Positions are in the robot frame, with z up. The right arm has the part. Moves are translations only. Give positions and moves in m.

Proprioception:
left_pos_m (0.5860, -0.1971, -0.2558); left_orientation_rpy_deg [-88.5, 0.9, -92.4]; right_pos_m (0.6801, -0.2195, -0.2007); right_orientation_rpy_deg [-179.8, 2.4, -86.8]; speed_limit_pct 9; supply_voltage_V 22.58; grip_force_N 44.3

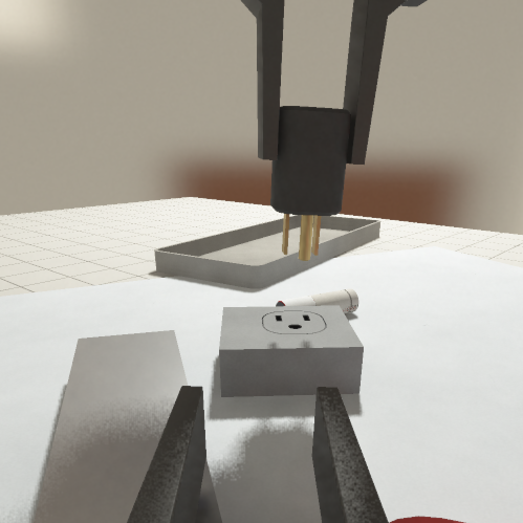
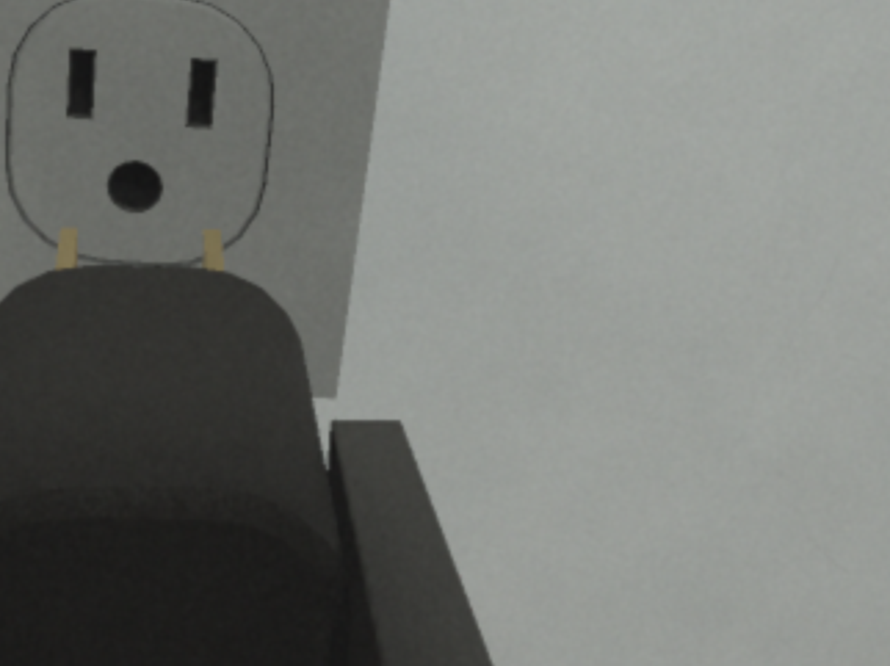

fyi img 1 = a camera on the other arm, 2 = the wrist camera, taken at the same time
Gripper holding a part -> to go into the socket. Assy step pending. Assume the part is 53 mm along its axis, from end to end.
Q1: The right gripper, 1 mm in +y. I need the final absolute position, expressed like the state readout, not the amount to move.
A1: (0.6801, -0.2185, -0.2007)

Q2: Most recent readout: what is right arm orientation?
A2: [-179.8, 2.4, -86.8]
